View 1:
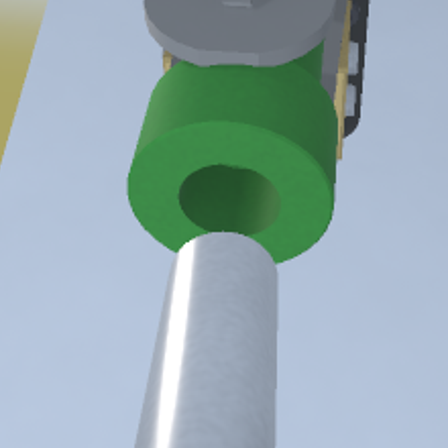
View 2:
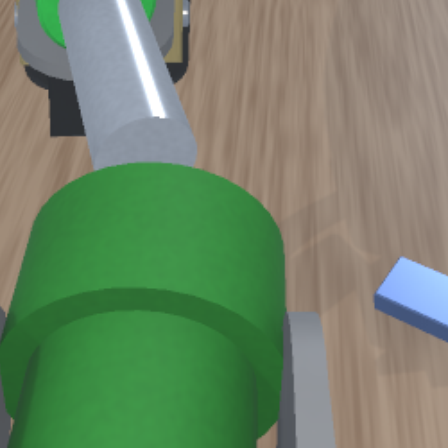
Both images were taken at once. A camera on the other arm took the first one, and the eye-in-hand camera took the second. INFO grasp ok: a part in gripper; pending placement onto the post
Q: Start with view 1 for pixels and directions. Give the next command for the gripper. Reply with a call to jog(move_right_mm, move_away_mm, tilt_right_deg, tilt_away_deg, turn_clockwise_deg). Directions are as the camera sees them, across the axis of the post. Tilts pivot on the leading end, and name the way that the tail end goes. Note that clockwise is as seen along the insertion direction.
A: jog(0.3, 1.4, -2, 18, 0)
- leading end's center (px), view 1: (229, 201)
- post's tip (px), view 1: (223, 279)
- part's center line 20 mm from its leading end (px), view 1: (250, 75)
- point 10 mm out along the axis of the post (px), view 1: (229, 223)
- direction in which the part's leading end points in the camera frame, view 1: [-0.08, 0.59, -0.81]
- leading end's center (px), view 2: (157, 253)
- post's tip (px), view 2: (146, 159)
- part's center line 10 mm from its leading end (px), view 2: (144, 364)
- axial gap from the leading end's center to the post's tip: 11.8 mm
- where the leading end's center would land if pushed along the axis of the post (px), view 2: (131, 161)
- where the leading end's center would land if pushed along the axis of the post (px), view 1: (222, 265)
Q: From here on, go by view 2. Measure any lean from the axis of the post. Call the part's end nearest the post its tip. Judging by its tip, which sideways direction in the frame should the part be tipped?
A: Left
